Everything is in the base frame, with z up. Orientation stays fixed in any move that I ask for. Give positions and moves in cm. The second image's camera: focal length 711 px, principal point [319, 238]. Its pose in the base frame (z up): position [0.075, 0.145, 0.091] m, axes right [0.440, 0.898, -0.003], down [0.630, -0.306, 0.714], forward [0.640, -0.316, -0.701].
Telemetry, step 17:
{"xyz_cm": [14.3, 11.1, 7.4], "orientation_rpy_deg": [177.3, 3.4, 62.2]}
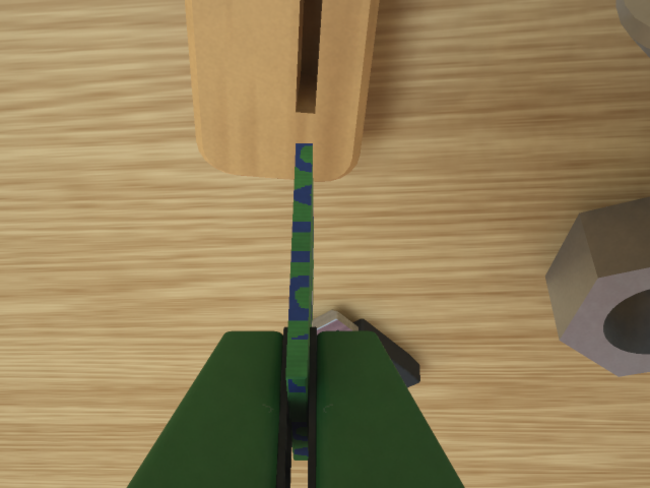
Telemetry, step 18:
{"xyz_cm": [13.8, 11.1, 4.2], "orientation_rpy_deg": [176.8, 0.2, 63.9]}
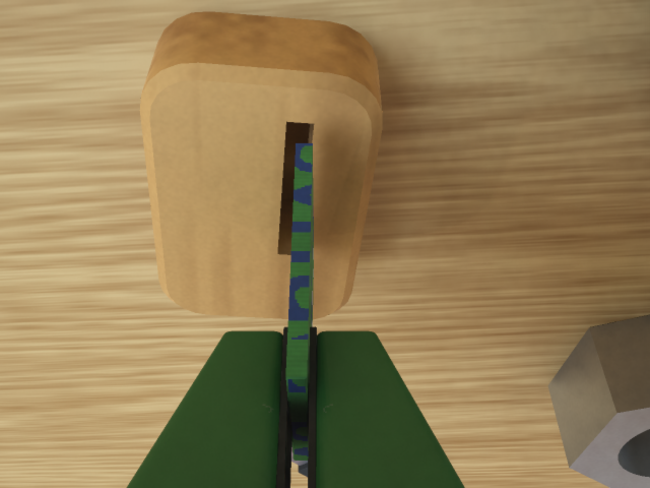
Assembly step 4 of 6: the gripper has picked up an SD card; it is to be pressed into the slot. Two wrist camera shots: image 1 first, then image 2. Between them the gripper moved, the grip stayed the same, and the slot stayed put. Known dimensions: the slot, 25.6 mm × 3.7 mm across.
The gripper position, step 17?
[14.3, 11.1, 7.4]
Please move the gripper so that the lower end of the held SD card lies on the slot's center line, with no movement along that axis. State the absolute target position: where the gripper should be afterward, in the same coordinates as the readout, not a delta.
[13.9, 10.9, 4.2]
